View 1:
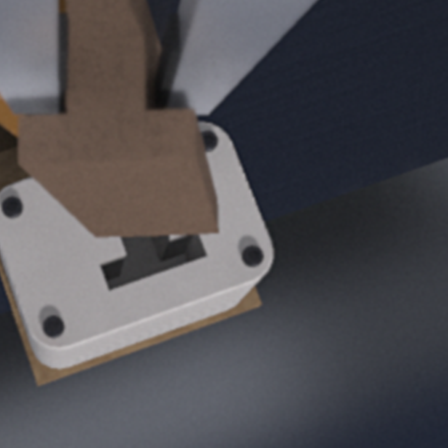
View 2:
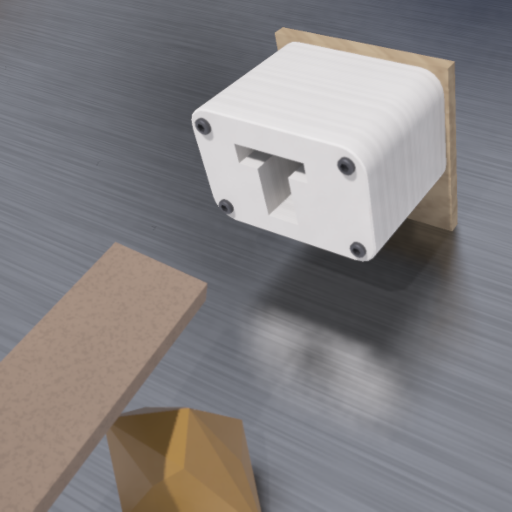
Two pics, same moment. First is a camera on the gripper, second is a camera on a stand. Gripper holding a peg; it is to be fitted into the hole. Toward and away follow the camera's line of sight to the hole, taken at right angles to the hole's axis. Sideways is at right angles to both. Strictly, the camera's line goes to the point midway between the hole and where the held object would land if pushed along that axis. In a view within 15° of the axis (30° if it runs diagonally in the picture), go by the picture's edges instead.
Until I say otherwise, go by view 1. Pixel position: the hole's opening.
[140, 224]

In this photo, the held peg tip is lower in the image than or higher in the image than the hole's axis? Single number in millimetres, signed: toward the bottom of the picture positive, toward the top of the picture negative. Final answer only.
0

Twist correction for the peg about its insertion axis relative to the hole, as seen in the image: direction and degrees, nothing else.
counterclockwise 19.0°

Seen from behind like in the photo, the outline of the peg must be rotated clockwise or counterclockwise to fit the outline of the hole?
counterclockwise

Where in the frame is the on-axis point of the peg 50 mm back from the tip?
[126, 116]

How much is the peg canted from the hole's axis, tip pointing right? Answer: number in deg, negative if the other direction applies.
+9.3

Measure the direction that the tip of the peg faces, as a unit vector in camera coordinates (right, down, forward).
[0.11, 0.21, 0.97]

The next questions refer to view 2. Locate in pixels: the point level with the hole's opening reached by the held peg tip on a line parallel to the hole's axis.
[275, 187]

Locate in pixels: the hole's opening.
[275, 187]

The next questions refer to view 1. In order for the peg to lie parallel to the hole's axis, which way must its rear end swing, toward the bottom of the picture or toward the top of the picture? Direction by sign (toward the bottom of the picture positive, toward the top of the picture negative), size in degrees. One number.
-3.8

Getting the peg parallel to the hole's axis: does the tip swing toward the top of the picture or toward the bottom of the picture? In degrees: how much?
Down, 3.8°

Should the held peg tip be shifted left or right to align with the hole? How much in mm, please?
0 mm

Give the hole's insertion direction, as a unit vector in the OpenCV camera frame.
[-0.05, 0.27, 0.96]

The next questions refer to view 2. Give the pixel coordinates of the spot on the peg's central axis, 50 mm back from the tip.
[18, 467]

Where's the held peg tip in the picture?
[160, 293]

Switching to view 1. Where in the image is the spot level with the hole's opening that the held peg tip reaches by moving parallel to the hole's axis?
[140, 224]

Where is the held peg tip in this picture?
[155, 174]

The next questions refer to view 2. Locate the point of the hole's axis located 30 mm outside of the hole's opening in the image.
[207, 251]

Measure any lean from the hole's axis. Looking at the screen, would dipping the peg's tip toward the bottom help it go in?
Yes

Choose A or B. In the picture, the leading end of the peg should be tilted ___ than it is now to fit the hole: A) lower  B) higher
A
